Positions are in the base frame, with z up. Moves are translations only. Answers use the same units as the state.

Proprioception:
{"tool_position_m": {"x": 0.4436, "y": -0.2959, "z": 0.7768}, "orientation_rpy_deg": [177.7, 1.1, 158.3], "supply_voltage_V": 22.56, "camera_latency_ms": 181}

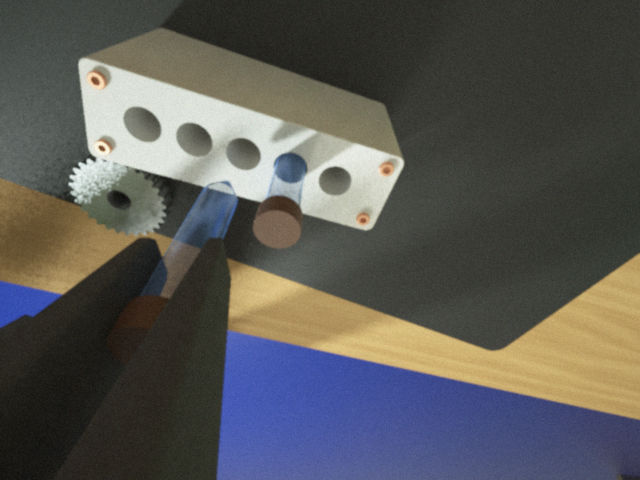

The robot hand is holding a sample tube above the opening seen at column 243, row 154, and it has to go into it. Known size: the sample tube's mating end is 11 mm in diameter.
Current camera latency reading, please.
181 ms
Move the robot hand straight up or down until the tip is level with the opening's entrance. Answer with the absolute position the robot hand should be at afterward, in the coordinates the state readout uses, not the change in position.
{"x": 0.4436, "y": -0.2959, "z": 0.7659}
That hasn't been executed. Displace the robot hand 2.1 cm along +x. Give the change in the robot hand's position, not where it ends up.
{"x": 0.0210, "y": 0.0000, "z": 0.0000}
